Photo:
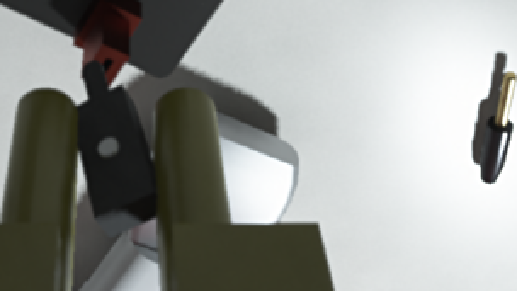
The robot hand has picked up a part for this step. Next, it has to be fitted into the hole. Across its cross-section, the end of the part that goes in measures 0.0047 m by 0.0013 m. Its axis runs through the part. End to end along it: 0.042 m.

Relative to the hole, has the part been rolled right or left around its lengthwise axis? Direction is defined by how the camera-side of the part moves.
Right
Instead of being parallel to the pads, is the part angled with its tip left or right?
Left
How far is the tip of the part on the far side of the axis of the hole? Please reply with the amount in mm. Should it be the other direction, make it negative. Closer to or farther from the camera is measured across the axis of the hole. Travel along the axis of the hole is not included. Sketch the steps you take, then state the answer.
Tip at [90, 62], hole at [104, 67]
Gap along the axis ≈ 2.8 mm
Pushed straight in, it lands at [90, 55]
Its miss has a component of 11.3 px to the near side
Scale that way ≈ 3.81 px/mm
Offset = 11.3 / 3.81 = 3.0 mm
So: -3.0
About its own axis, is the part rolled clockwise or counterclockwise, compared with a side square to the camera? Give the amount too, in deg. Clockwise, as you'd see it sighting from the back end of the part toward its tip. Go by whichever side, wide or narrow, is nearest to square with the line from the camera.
14° counterclockwise
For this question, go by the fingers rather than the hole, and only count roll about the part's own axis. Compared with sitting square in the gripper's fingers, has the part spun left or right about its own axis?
Left
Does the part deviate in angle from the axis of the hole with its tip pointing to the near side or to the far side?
Near side
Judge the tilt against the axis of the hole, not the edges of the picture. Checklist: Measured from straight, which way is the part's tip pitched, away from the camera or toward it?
The tip is pitched 7° toward the camera.
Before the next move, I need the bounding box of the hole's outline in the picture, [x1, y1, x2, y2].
[95, 57, 114, 78]
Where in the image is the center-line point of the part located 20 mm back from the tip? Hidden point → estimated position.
[108, 128]
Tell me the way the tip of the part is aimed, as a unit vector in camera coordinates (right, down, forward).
[-0.20, -0.71, 0.67]
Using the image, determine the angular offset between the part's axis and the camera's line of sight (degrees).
42
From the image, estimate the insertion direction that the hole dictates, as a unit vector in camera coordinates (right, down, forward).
[0.02, -0.63, 0.78]
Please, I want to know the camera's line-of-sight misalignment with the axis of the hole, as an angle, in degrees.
34
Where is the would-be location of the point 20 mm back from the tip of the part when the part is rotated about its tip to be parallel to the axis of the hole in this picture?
[85, 119]
